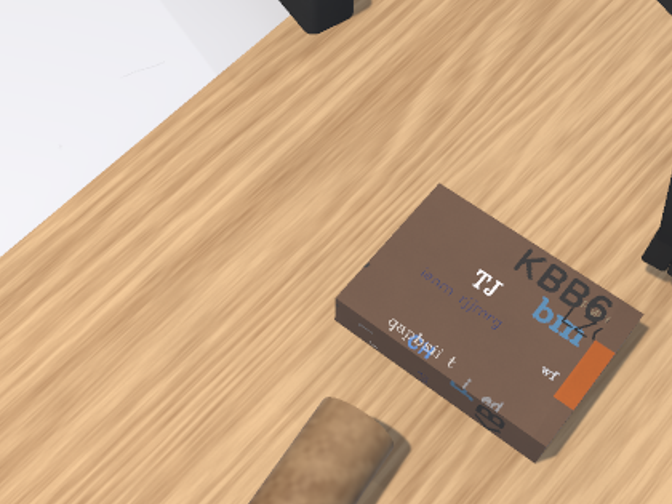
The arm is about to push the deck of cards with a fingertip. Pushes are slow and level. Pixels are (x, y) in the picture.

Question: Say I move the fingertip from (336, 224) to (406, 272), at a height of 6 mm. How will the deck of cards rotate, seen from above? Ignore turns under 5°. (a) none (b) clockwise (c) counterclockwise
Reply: a
